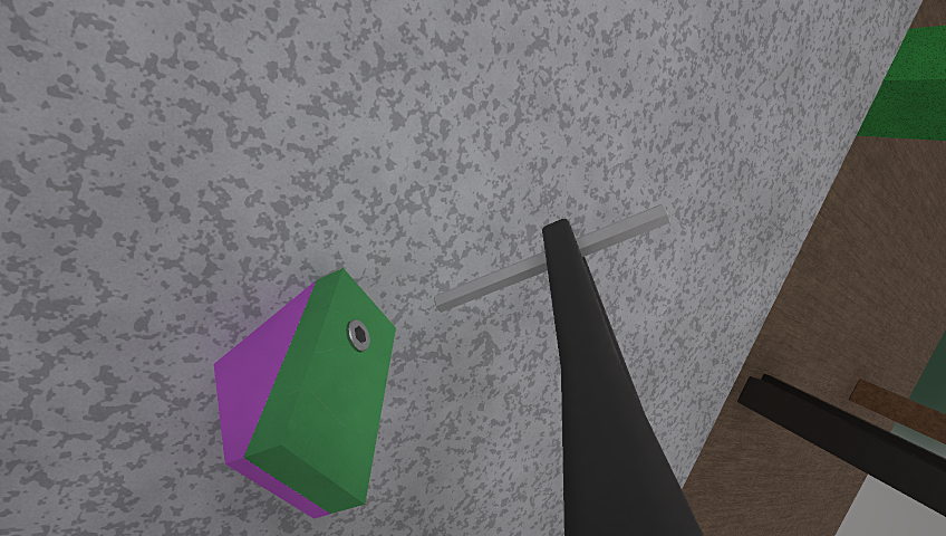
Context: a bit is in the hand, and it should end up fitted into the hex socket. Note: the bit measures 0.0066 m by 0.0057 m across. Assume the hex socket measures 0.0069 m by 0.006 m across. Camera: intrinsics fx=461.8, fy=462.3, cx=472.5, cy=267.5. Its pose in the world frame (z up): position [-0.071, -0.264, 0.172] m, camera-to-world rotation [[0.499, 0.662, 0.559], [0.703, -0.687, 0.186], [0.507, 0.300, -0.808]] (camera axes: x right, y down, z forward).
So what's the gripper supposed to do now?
It's lined up and straight, so guide it straight in.

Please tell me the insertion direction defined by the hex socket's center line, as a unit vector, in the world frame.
[-0.04, -0.82, -0.57]

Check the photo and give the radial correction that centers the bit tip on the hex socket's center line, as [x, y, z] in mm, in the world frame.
[0.0, 0.0, -0.1]
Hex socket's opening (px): x=360, y=334
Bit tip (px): x=438, y=303
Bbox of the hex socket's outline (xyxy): [354, 326, 365, 343]
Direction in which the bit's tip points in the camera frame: [-0.89, 0.37, 0.28]
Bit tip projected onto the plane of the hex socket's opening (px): x=360, y=334
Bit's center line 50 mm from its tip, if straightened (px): x=579, y=247
